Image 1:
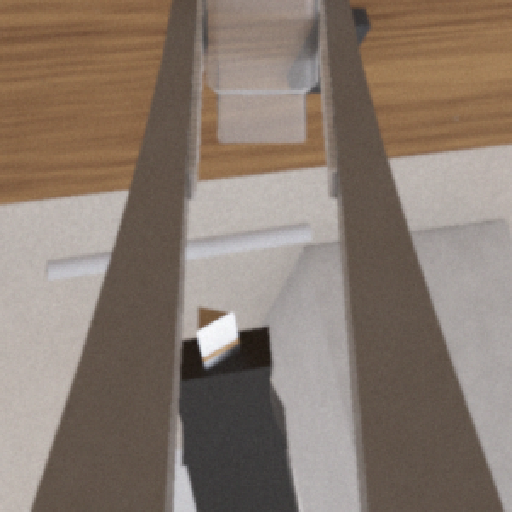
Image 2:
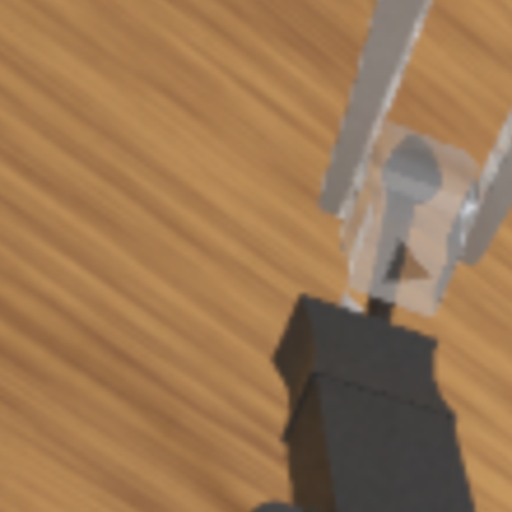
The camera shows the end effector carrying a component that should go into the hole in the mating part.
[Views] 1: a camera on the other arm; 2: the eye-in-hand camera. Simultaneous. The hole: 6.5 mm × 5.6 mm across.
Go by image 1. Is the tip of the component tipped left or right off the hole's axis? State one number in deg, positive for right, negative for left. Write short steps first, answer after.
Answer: Tip at (209, 316)
30 mm back along its center line: (243, 482)
If it were straight, that would be at (214, 475)
The difference has a component of 29.1 px right
At about 6.74 px/mm, that's 29.1 / 6.74 = 4.3 mm
Its rear end leans asin(4.3 / 30) = 8° that way, so its tip points left
=> -8
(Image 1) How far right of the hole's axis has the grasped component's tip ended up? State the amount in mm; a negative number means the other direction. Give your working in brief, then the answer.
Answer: Tip at (209, 316), hole at (261, 120)
Gap along the axis ≈ 27.8 mm
Pushed straight in, it lands at (203, 150)
Its miss has a component of 58.8 px left
Scale that way ≈ 7.49 px/mm
Offset = 58.8 / 7.49 = 7.9 mm
=> -7.9
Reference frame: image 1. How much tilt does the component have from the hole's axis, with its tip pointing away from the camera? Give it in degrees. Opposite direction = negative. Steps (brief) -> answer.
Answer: Tip at (209, 316)
30 mm back along its center line: (243, 482)
If it were straight, that would be at (214, 475)
The difference has a component of 10.5 px closer to the camera
At about 5.49 px/mm, that's 10.5 / 5.49 = 1.9 mm
Its rear end leans asin(1.9 / 30) = 4° that way, so its tip points farther from the camera
=> 4
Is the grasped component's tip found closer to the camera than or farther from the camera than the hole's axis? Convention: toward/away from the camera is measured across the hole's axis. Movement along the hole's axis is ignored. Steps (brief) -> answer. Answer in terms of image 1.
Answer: Image 1: tip at (209, 316), hole at (261, 120)
Image 2: tip at (349, 318), hole at (404, 266)
Let g be the gap along the axis, d the offset away from image 1's camera, and s the offset to the right in image 1
s ≈ -7.8 mm
In image 1 it looks 27.0 mm out along the axis: 0.83 g - 0.55 d - 0.01 s = 27.0
In image 2 it looks 5.8 mm out along the axis: 0.48 g + 0.83 d + 0.27 s = 5.8
Solving: g = 28.0 mm, d = -6.7 mm
=> closer
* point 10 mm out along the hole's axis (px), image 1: (262, 181)
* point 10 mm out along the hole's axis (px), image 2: (401, 309)
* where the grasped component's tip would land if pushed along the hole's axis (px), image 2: (364, 196)
